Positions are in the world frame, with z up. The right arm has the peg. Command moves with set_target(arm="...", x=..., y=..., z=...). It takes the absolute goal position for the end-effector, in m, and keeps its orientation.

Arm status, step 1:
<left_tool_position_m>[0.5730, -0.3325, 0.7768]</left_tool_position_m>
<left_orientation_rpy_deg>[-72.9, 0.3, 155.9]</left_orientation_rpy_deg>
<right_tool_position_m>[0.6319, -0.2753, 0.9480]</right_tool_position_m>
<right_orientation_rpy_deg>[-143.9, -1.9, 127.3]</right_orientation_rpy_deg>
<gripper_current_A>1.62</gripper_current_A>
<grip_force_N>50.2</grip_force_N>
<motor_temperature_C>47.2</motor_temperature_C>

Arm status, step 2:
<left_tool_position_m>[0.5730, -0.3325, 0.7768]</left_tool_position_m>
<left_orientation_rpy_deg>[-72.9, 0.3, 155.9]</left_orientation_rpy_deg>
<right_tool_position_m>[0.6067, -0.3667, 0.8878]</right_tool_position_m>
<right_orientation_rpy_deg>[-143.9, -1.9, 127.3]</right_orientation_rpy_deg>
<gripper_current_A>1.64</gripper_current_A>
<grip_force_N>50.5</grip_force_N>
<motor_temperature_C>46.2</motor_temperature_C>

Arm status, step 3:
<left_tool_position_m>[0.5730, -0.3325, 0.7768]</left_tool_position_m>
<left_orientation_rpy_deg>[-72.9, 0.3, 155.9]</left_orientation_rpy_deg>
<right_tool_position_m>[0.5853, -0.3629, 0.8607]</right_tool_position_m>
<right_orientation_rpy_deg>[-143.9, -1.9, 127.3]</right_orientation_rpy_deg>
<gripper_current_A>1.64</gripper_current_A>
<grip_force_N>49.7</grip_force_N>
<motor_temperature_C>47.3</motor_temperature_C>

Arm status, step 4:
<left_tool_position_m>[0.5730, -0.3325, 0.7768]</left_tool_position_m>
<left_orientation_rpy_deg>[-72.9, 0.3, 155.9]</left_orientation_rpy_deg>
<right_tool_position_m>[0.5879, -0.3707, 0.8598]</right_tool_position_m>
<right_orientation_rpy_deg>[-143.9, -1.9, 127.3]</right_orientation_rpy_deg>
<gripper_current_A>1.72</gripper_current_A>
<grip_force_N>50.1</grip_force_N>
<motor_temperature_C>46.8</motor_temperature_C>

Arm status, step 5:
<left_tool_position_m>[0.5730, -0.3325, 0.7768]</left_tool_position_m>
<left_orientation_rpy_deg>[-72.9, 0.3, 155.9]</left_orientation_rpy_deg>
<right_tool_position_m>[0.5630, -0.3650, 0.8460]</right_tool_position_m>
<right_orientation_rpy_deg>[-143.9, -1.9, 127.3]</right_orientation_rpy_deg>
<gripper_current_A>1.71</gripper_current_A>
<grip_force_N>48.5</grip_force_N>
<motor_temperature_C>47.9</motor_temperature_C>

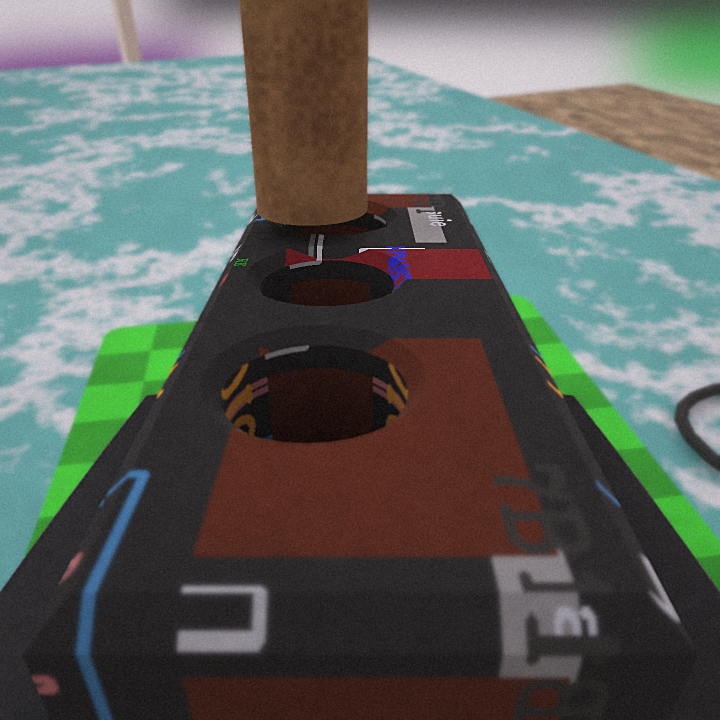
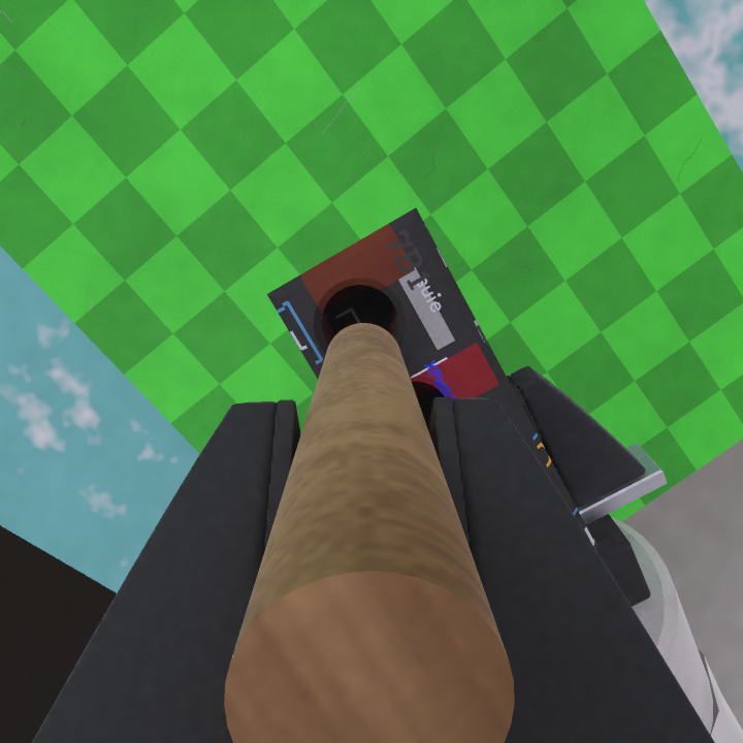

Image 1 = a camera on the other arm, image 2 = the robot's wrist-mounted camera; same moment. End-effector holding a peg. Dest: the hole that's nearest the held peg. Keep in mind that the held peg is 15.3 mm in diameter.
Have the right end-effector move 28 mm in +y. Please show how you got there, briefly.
Now at [0.5630, -0.3650, 0.8460]
Move by [0.0000, 0.0280, 0.0000]
x: 0.5630 + 0.0000 = 0.5630
y: -0.3650 + 0.0280 = -0.3370
z: 0.8460 + 0.0000 = 0.8460
So: set_target(arm="right", x=0.5630, y=-0.3370, z=0.8460)
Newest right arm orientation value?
[-143.9, -1.9, 127.3]
